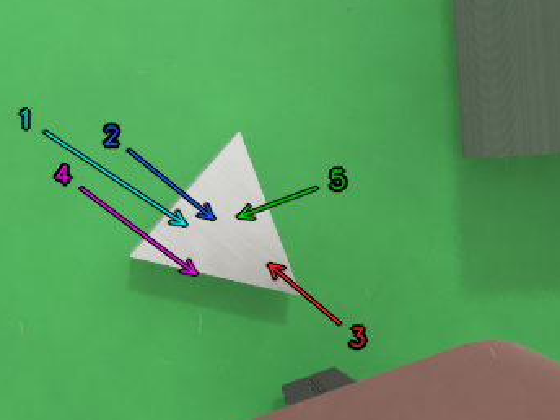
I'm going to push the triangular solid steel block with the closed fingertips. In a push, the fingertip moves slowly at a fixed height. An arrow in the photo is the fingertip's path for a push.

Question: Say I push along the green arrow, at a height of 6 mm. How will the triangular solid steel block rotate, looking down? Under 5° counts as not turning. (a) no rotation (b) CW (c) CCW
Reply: a
